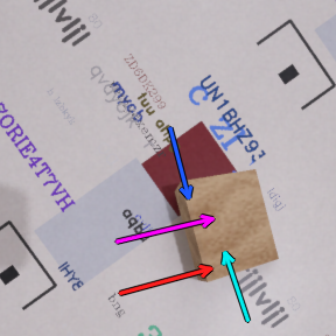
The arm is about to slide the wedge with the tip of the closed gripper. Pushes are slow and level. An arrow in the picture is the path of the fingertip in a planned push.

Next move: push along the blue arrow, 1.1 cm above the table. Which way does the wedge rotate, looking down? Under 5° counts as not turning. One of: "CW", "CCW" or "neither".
CCW
